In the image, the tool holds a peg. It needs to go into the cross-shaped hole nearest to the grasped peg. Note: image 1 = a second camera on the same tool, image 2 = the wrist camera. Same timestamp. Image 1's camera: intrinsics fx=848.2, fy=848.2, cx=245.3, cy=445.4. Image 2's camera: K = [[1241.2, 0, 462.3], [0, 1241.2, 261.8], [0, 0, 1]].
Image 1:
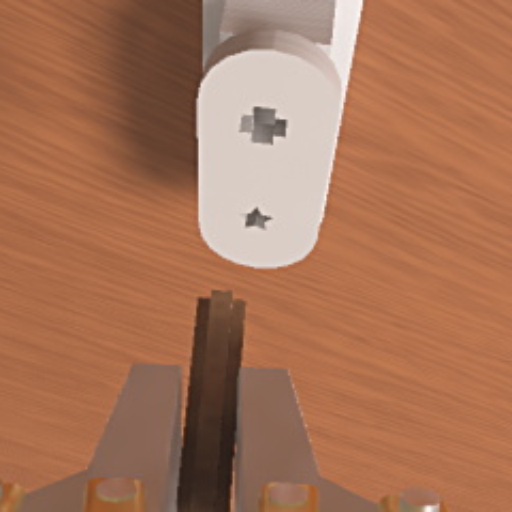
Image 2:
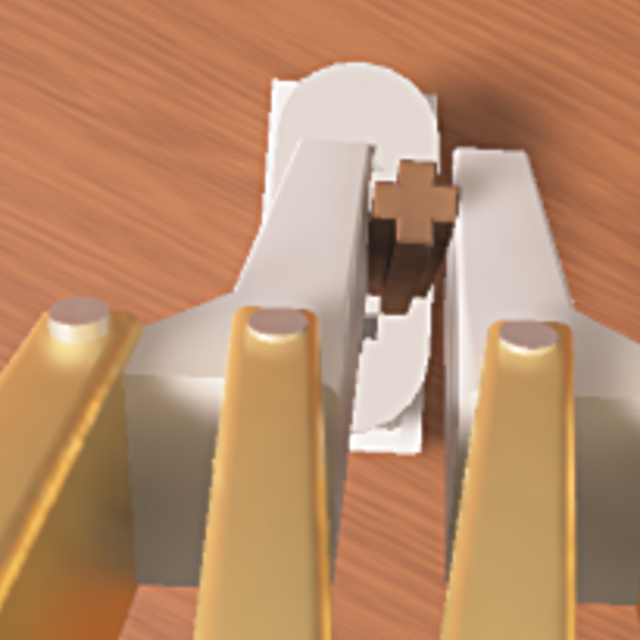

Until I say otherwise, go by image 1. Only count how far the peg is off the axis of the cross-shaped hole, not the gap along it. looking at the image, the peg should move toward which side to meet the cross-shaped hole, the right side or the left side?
the right side
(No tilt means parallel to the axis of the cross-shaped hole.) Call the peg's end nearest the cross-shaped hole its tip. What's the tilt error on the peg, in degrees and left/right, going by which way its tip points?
3° left
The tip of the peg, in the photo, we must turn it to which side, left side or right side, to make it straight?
right
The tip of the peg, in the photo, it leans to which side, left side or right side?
left
